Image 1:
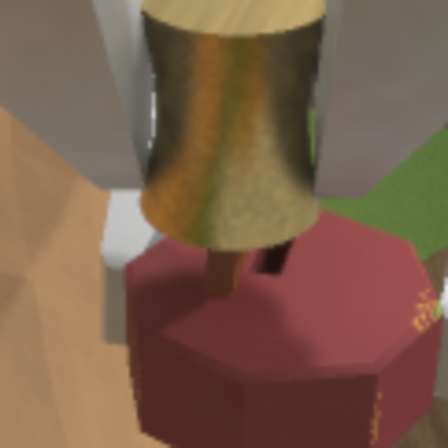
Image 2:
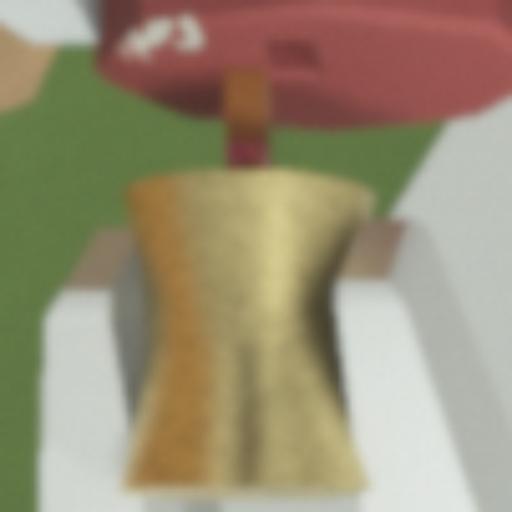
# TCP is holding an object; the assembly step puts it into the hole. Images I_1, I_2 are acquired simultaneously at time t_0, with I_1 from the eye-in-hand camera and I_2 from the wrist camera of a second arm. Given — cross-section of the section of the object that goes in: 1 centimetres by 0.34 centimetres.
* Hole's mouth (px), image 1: (272, 250)
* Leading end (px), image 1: (228, 273)
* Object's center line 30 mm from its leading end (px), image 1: (233, 52)
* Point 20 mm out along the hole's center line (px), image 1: (277, 110)
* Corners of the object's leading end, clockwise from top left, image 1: (225, 252), (249, 256), (232, 295), (207, 292)
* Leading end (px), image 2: (249, 82)
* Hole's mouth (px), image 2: (291, 60)
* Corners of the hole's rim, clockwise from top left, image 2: (264, 42), (311, 42), (316, 76), (272, 76)
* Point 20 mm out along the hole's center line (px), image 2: (290, 286)
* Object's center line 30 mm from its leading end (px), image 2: (246, 412)
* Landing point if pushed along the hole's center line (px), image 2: (249, 81)
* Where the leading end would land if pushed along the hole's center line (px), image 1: (228, 274)

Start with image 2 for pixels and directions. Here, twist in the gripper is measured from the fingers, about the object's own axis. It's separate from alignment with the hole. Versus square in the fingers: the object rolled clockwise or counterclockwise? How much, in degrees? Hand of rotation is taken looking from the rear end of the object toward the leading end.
Clockwise, 11°

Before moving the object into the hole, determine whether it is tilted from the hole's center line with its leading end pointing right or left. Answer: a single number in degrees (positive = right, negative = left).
0

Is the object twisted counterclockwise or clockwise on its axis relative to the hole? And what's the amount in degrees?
0°

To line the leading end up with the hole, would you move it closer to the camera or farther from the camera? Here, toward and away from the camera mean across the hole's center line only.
Closer

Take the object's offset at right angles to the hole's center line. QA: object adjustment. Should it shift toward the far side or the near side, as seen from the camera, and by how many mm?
Near side, 7 mm
